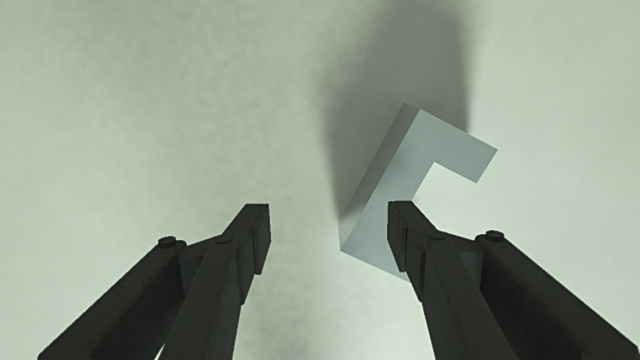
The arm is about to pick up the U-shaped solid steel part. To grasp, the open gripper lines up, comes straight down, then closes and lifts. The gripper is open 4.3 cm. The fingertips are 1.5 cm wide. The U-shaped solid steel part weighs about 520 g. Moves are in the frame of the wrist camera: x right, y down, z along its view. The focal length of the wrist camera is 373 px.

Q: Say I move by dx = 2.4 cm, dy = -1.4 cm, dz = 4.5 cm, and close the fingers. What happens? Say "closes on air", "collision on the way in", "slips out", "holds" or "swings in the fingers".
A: holds

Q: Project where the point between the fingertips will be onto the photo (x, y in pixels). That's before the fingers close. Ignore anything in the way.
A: [376, 183]

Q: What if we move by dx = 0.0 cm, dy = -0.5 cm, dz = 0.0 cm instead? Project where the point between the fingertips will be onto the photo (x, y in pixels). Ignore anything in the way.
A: [328, 208]

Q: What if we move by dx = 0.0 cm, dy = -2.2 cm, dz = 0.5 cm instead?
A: [328, 161]

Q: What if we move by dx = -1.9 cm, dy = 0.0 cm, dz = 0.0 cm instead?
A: [277, 221]

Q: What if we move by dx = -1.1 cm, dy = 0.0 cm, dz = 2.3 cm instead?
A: [302, 215]

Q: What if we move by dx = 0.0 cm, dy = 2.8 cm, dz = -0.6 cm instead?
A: [328, 301]

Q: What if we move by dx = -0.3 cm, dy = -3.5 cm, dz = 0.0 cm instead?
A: [320, 126]

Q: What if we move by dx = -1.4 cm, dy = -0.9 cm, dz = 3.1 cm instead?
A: [296, 193]

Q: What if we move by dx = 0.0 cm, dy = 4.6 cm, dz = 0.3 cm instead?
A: [328, 341]
